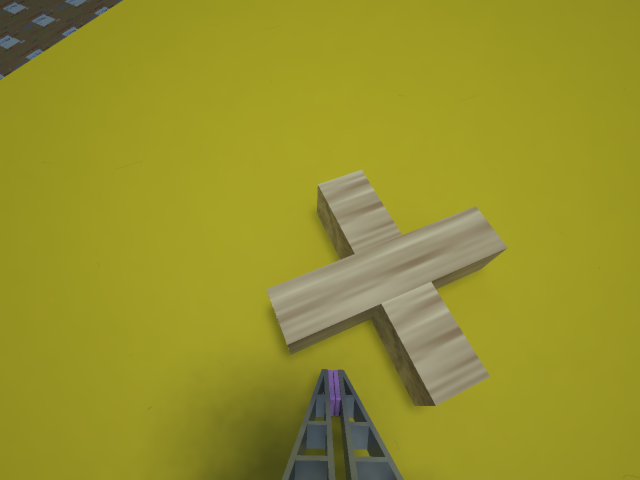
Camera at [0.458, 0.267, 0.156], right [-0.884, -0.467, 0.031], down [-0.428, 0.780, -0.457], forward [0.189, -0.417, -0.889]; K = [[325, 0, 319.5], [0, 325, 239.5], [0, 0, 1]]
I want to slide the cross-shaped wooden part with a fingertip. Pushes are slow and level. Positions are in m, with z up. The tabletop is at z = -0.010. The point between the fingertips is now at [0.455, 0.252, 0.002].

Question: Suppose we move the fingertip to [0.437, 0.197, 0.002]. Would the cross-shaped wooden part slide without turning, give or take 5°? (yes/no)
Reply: no

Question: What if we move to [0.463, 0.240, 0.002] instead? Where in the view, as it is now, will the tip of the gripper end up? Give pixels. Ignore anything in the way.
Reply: [327, 341]

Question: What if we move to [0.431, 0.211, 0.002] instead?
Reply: [414, 319]
